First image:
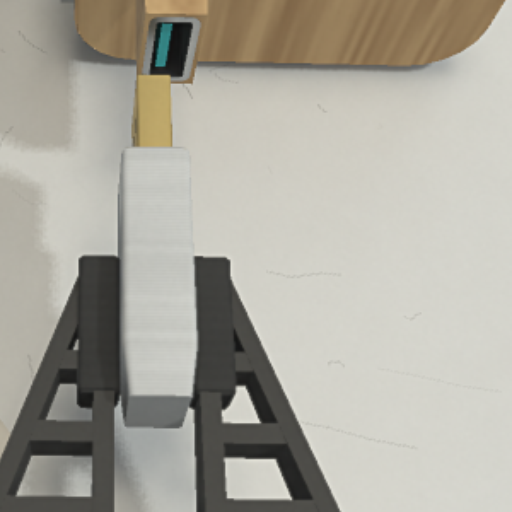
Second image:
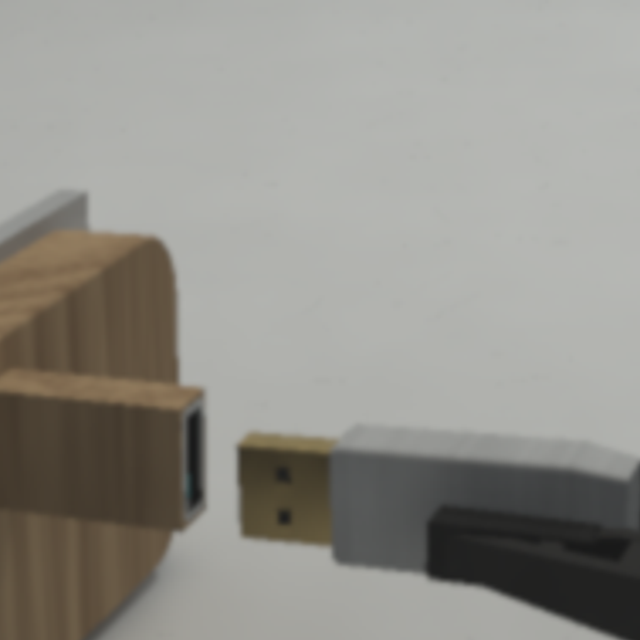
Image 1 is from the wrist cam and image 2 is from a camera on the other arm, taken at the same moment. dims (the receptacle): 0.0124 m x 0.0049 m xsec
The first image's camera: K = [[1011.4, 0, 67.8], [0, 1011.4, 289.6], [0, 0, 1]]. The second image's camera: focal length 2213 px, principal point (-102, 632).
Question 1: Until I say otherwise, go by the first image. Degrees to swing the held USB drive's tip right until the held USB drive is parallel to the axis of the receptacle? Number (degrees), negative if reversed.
0
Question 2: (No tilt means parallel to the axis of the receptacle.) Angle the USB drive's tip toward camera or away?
toward
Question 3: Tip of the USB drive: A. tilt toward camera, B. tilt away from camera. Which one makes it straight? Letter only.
A
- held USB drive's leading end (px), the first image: (150, 100)
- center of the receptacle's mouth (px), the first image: (170, 50)
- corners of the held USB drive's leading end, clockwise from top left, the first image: (136, 73), (170, 73), (163, 125), (131, 125)
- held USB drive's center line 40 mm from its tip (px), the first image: (155, 374)
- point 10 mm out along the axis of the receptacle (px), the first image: (172, 111)
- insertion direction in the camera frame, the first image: [0.02, -0.92, 0.40]
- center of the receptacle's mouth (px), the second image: (193, 460)
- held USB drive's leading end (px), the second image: (244, 485)
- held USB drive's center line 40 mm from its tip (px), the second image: (589, 516)
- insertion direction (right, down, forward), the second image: [-0.87, -0.14, 0.46]
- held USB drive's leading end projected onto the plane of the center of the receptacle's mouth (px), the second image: (185, 478)
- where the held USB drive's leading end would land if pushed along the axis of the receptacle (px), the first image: (149, 55)
